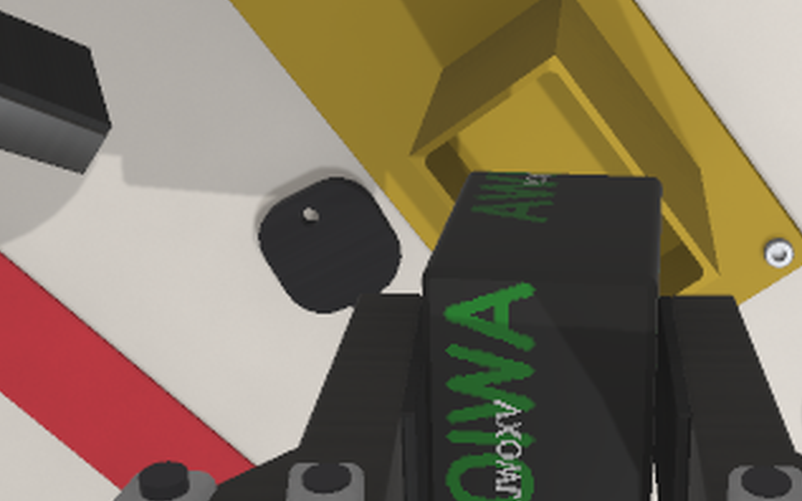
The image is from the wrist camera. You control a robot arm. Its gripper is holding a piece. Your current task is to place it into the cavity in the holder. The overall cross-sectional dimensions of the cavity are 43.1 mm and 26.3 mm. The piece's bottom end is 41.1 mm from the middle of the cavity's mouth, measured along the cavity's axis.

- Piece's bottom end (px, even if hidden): [562, 320]
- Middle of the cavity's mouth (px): [565, 217]
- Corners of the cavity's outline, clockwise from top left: [420, 159], [553, 67], [707, 274], [576, 357]
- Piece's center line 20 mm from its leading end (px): [550, 384]
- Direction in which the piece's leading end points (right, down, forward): [0.12, -0.32, 0.94]
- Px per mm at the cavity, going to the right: 6.2
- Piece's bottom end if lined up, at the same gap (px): [557, 326]
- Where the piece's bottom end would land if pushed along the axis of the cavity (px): [569, 212]
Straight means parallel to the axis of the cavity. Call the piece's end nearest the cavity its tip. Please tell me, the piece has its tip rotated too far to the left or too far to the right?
Too far to the right.
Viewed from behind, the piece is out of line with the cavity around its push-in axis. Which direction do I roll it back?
Counterclockwise
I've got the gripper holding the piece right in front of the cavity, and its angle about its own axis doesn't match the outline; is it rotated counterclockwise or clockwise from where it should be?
It's rotated 36.3° clockwise from where it should be.
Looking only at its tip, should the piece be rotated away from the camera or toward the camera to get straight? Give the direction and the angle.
Toward the camera, 1.7°
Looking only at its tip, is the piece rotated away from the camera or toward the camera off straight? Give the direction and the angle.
Away from the camera, 1.7°
